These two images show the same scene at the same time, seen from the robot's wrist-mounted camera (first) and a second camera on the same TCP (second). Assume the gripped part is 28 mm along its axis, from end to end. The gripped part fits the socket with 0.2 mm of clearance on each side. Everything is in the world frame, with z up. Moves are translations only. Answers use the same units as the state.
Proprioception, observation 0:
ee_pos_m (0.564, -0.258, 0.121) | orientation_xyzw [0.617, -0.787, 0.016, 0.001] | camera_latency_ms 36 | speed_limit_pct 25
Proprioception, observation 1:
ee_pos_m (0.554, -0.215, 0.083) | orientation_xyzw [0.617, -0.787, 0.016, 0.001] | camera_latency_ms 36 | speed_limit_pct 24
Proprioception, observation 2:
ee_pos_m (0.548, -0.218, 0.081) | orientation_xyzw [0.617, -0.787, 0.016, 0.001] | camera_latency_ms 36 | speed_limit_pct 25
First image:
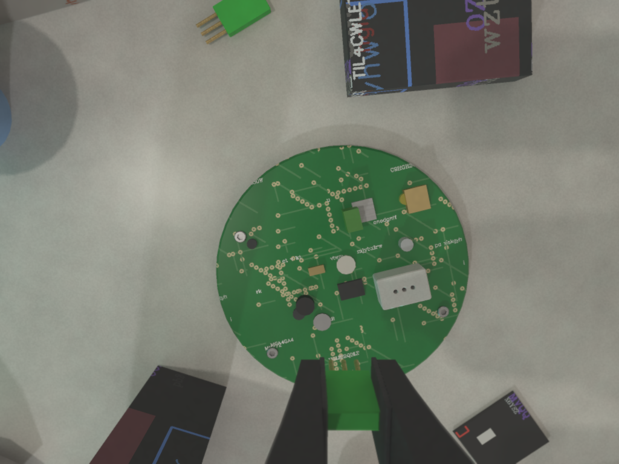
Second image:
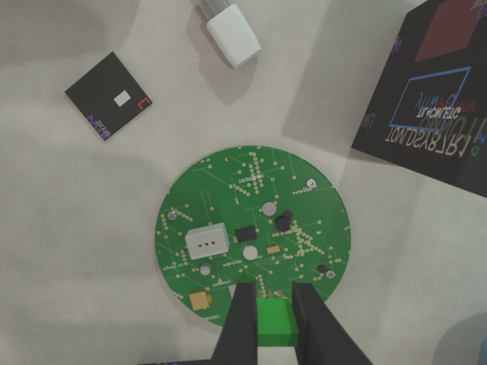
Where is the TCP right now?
(0.548, -0.218, 0.081)
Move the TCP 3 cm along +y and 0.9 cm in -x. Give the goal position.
(0.539, -0.188, 0.081)
